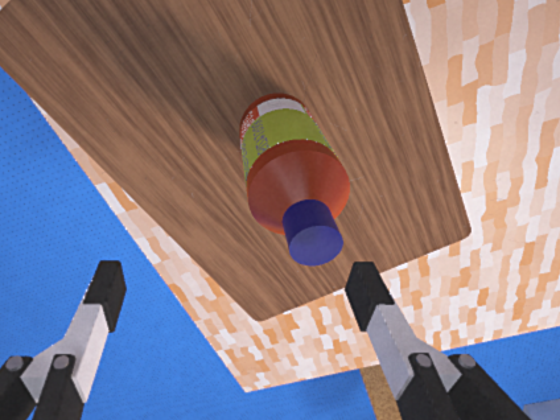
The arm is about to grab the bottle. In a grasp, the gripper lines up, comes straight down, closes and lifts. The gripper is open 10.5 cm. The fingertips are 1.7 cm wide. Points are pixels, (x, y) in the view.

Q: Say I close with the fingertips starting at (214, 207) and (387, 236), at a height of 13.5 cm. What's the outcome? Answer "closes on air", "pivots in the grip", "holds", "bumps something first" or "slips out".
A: holds
